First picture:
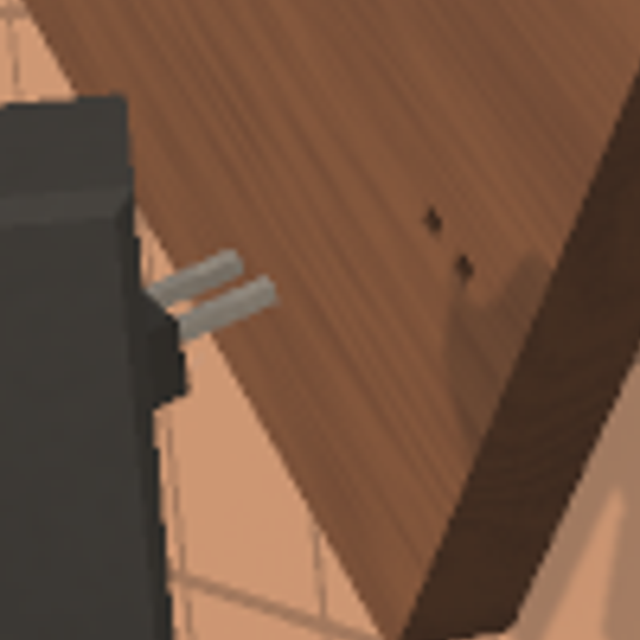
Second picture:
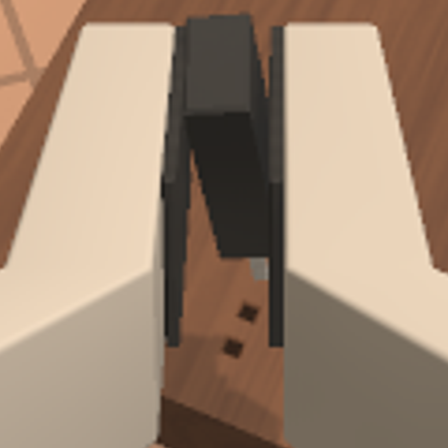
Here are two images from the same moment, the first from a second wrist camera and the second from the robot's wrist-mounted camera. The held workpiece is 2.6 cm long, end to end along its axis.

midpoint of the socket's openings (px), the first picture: [445, 246]
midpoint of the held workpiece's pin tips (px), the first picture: [253, 275]
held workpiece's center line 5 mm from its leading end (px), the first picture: [170, 312]
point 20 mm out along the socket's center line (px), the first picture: [106, 300]
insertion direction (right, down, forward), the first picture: [0.92, -0.10, 0.38]
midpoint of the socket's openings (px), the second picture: [240, 329]
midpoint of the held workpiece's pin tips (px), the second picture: [261, 254]
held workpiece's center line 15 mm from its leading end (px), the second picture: [236, 149]
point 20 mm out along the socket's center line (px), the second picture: [277, 194]
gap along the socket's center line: 12 mm
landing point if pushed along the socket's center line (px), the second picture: [241, 328]
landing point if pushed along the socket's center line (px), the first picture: [445, 245]
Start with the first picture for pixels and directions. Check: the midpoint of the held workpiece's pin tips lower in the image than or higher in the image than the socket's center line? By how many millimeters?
0 mm
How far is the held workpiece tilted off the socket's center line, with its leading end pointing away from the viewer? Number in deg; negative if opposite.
-6
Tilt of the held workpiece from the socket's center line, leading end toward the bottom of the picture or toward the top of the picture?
up
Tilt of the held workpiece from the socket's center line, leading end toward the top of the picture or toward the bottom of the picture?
up
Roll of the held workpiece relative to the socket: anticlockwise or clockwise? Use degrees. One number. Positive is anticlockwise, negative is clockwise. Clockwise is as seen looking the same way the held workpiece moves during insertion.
+20
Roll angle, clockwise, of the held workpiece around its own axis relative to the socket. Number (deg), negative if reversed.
-20
